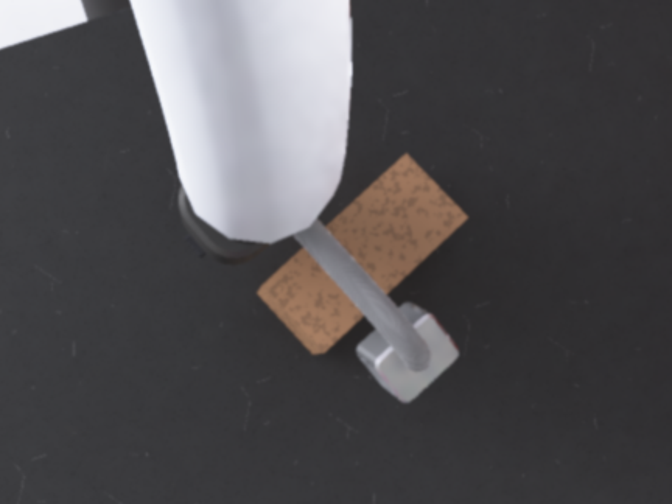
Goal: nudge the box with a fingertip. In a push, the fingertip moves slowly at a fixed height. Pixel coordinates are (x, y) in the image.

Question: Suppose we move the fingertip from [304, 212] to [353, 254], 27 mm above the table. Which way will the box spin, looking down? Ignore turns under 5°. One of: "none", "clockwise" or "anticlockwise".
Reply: none
